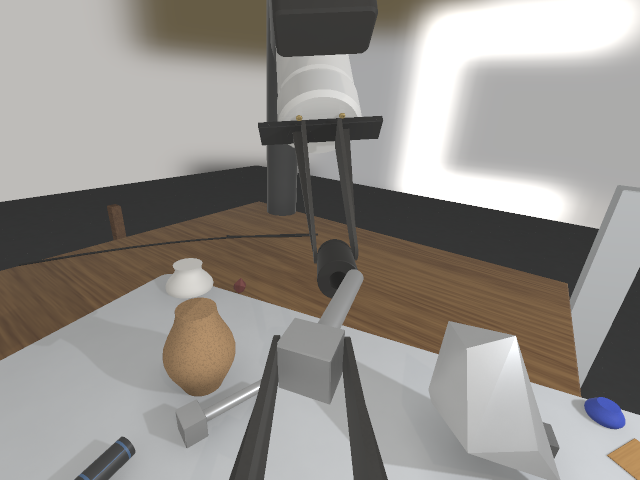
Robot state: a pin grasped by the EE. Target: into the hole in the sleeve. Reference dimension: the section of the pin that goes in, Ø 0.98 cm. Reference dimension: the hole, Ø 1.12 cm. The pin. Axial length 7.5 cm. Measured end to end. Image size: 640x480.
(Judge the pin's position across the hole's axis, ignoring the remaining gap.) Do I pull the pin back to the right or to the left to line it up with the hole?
left
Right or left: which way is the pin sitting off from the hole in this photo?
right
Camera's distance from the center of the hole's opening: 18.5 cm
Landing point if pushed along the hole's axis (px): (354, 274)
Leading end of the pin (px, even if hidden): (355, 276)
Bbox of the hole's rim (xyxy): [329, 271, 348, 289]
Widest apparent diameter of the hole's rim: 19 px
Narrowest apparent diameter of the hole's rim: 18 px
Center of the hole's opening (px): (338, 280)
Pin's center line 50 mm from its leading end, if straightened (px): (369, 324)
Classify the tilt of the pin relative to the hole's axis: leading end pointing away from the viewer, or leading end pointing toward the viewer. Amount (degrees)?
Toward, 2°
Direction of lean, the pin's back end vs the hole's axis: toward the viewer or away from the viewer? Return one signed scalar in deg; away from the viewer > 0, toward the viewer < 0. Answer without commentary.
2
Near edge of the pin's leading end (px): (353, 270)
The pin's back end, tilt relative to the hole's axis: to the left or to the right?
Left
